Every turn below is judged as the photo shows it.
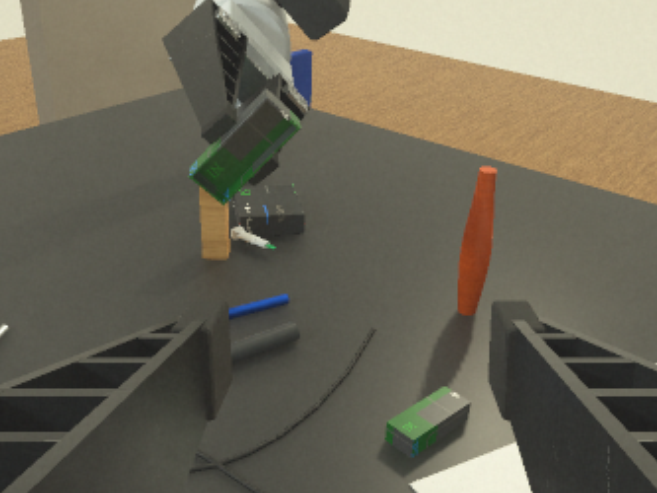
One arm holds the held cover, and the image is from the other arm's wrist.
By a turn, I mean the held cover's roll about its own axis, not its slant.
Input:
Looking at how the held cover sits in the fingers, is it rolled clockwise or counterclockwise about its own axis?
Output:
counterclockwise
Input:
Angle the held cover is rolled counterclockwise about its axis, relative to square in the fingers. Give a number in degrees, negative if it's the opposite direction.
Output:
5
